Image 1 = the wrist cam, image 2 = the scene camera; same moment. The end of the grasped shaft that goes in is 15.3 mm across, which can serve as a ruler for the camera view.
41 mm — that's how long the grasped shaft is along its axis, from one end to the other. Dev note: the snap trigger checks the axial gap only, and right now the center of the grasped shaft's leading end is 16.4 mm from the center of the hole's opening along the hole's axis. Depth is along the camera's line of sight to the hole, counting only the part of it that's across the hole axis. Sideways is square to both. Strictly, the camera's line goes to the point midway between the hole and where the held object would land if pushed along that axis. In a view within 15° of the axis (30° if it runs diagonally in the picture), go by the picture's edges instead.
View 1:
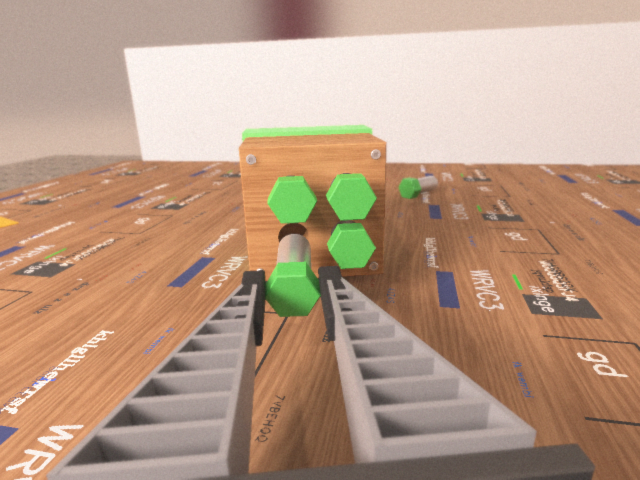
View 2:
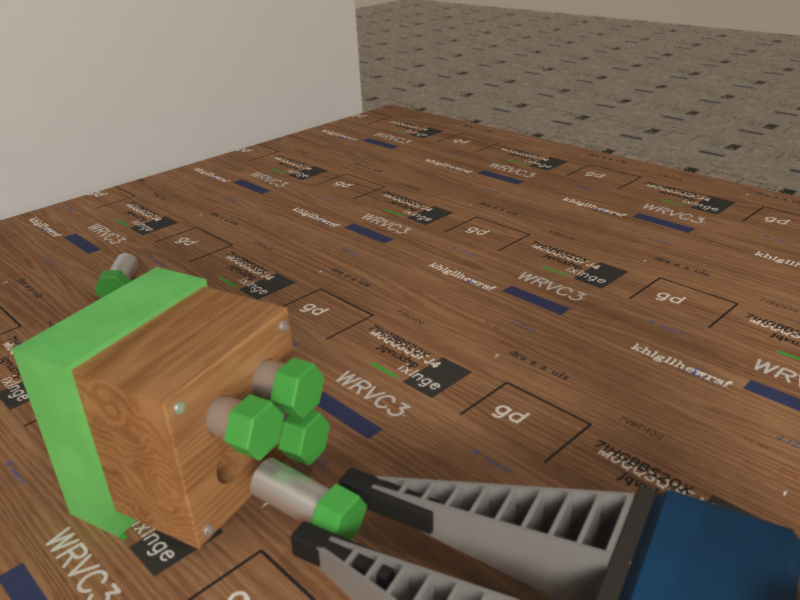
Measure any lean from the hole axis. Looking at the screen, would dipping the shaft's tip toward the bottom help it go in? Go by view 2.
Yes
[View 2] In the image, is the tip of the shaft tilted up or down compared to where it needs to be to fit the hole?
up
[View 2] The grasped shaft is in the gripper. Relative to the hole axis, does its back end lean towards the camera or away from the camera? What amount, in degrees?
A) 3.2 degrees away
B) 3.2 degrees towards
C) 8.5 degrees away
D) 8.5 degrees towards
A
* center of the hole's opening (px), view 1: (293, 237)
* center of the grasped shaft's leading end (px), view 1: (294, 248)
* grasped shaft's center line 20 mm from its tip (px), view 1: (293, 270)
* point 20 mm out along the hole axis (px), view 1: (294, 251)
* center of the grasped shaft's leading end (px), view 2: (263, 476)
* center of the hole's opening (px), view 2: (230, 464)
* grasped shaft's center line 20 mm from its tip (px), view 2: (305, 499)
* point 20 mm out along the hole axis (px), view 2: (271, 479)
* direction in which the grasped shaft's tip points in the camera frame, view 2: [-0.84, -0.33, 0.42]
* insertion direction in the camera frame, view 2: [-0.87, -0.20, 0.44]
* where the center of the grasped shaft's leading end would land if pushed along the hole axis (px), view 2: (230, 463)
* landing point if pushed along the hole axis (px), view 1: (293, 237)
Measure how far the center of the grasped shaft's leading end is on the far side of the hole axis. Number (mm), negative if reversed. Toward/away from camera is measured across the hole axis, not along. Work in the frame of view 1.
-0.2
